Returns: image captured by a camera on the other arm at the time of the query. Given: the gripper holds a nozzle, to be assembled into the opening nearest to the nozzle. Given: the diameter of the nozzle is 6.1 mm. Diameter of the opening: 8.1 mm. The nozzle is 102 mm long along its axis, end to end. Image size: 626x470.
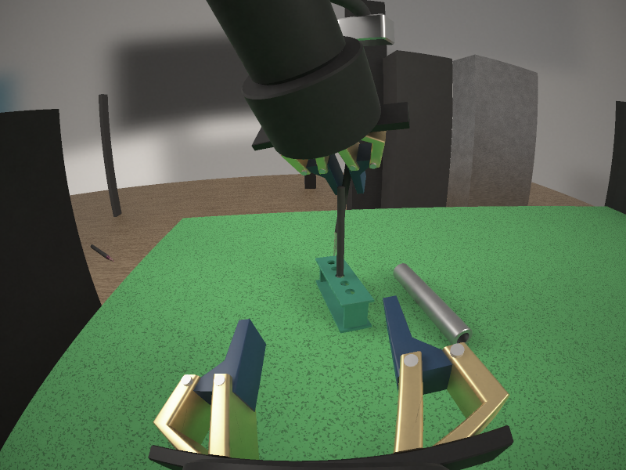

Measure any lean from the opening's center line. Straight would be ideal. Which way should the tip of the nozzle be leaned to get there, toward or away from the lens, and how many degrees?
Toward the lens, 7.7°
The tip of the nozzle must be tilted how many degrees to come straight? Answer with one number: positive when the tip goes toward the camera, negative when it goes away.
+7.7°
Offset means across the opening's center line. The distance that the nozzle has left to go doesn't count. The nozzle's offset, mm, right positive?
2.5 mm
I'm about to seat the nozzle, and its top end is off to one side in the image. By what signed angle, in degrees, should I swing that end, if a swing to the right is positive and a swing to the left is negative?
-7.7°
